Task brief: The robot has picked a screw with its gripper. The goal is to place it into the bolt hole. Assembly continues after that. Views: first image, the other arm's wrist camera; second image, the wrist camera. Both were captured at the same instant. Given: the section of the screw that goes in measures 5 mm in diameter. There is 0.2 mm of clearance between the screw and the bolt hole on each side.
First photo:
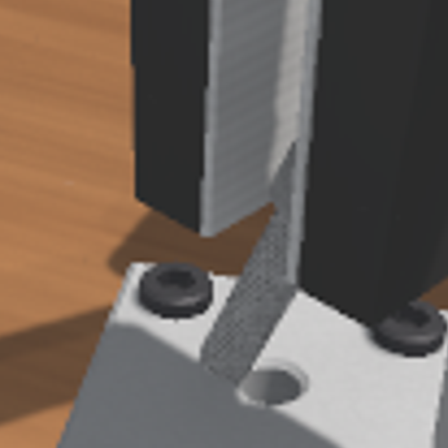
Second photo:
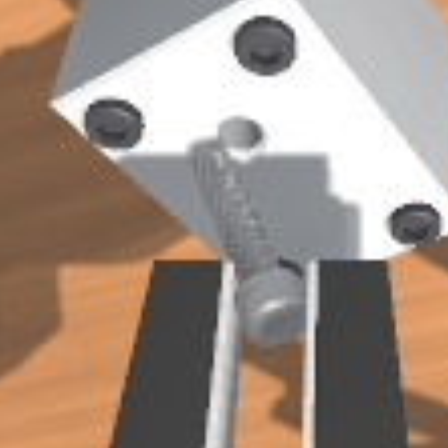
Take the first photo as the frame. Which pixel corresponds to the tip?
[224, 360]

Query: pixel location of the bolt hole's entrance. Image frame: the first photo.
[271, 380]

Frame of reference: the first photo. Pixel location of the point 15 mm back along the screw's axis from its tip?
[283, 257]

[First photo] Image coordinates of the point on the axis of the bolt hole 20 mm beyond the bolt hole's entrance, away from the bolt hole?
[290, 191]

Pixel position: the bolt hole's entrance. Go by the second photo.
[239, 138]

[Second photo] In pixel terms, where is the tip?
[209, 158]

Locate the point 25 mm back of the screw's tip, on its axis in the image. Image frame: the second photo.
[274, 311]

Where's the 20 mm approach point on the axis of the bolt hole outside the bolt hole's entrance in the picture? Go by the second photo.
[225, 264]

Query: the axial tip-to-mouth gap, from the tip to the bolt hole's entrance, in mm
1.4 mm

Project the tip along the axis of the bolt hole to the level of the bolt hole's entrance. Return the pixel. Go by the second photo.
[210, 151]

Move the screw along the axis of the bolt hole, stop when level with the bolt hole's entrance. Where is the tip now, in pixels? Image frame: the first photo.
[223, 372]

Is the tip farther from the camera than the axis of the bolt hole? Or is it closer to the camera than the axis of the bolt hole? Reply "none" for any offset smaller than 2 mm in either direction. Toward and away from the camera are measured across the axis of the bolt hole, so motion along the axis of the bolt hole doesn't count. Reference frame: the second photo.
farther

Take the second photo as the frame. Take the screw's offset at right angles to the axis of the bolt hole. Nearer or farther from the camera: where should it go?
nearer

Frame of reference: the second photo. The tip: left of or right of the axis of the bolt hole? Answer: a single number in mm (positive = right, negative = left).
-3.2

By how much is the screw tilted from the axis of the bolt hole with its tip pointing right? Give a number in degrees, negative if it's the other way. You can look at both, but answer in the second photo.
-21
